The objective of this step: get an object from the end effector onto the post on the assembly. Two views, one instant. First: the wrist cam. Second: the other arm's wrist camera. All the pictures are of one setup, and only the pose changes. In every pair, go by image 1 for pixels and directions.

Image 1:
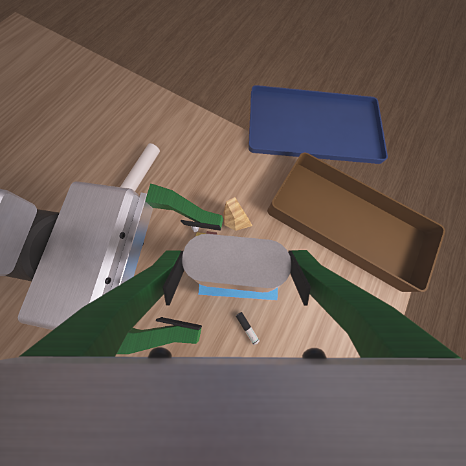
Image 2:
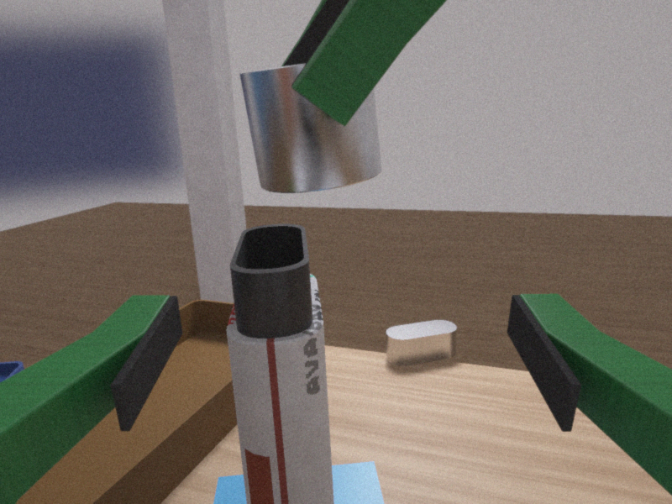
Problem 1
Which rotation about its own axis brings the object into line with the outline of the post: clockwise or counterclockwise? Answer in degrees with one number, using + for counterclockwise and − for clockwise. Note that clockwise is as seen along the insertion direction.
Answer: 2
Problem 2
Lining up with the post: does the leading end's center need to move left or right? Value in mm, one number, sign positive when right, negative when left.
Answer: 14.2

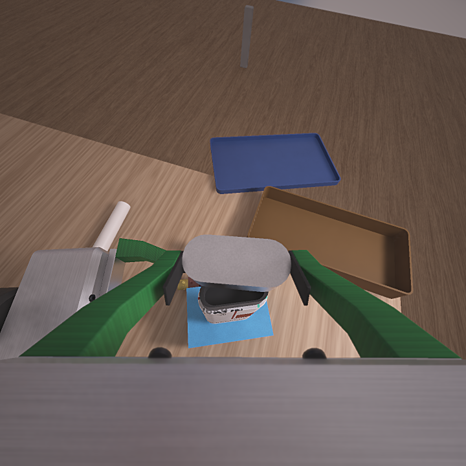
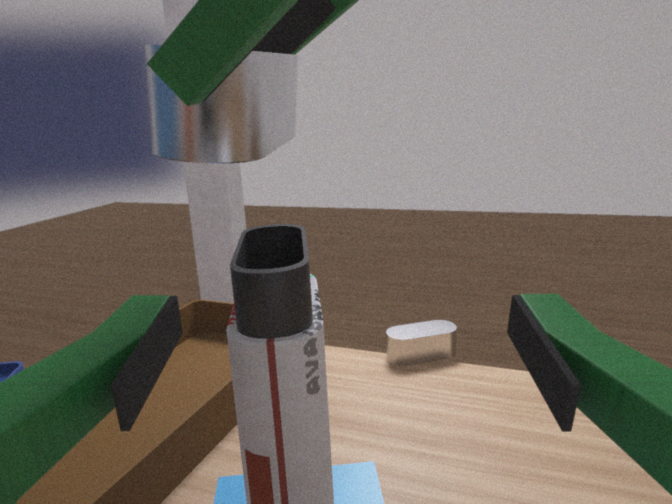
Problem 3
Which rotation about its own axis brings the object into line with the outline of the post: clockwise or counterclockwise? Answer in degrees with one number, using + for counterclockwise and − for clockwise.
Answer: 12
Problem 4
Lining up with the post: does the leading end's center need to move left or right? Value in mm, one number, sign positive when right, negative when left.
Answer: 0.7

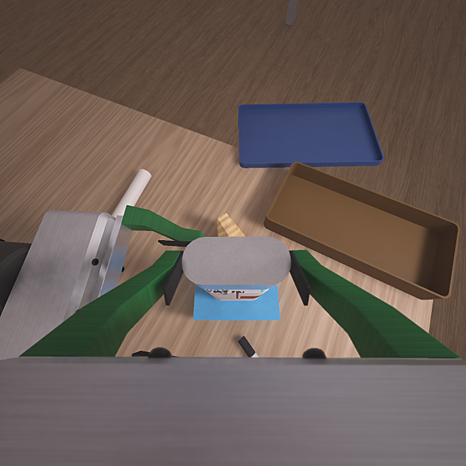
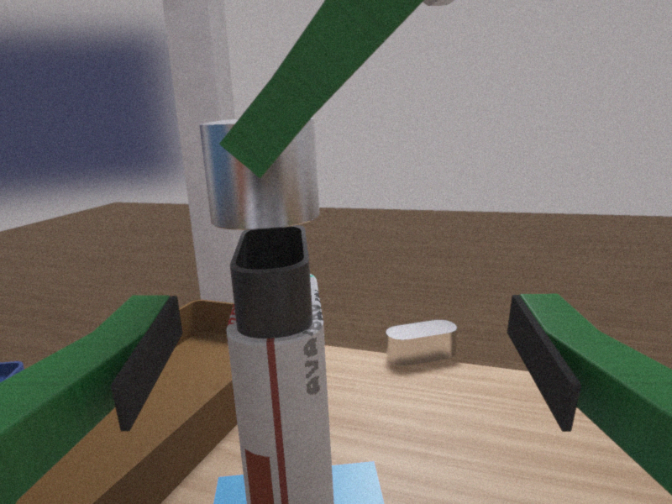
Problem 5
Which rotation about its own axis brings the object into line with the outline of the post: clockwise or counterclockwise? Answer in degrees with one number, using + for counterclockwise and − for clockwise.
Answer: 0
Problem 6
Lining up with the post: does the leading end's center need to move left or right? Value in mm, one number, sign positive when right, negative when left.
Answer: 0.0

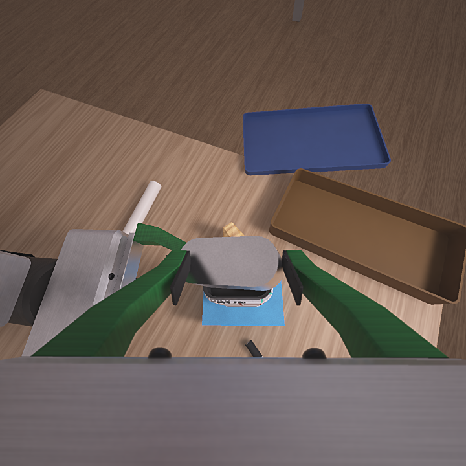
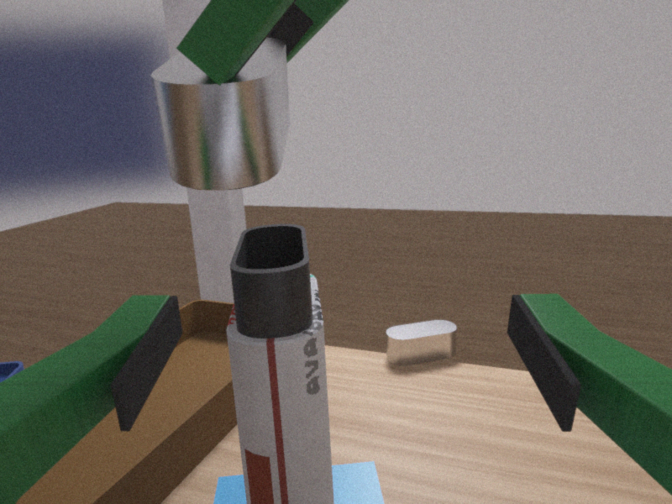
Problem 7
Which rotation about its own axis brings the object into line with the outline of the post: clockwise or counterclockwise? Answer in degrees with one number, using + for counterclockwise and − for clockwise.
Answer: 5
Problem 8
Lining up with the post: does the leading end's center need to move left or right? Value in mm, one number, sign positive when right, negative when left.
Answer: -1.8

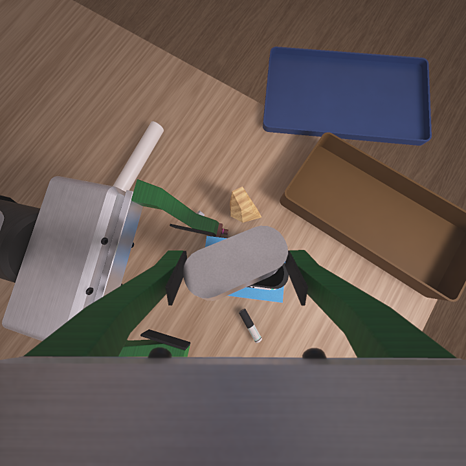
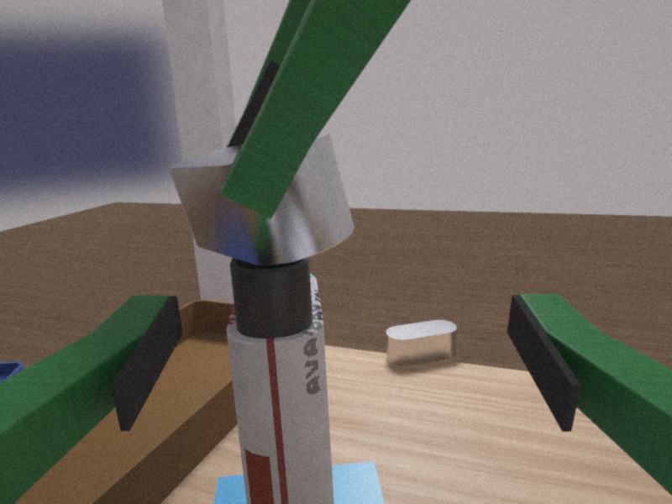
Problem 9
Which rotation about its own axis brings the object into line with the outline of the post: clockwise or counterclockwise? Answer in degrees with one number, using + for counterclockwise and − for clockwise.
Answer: -30
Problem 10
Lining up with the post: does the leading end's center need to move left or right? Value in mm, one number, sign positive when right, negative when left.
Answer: 8.4

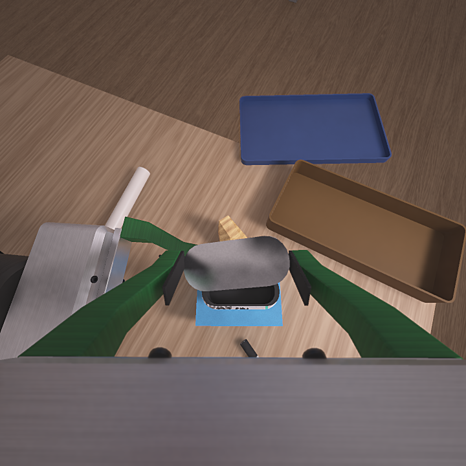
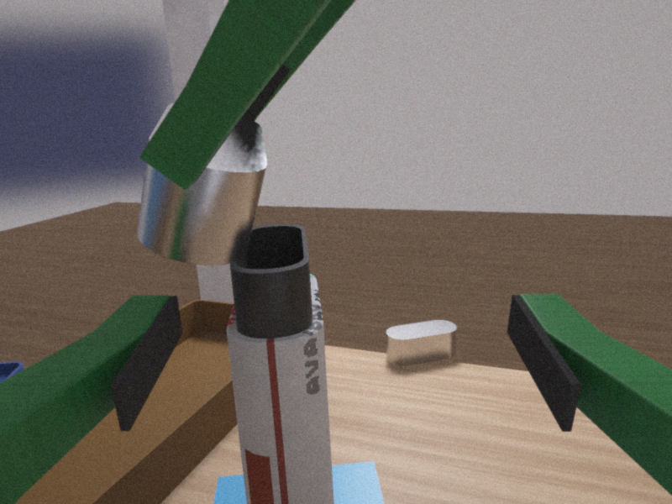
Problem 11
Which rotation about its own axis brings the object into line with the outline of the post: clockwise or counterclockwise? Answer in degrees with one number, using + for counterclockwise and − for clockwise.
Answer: -6
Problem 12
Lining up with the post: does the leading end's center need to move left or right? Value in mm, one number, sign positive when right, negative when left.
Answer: 0.0
